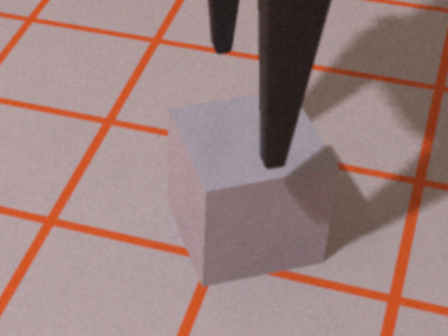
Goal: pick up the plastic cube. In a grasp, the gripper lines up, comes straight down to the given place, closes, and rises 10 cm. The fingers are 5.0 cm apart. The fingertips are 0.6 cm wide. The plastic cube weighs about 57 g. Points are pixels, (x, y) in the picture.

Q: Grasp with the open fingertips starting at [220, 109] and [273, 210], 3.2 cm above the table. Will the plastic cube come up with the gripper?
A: Yes
